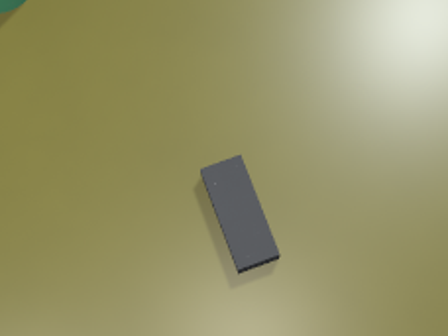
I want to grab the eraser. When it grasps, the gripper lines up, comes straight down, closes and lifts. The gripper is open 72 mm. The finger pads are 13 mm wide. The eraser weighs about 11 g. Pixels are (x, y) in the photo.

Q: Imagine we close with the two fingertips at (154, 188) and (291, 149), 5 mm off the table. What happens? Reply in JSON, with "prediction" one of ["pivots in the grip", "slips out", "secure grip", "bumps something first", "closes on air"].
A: {"prediction": "secure grip"}
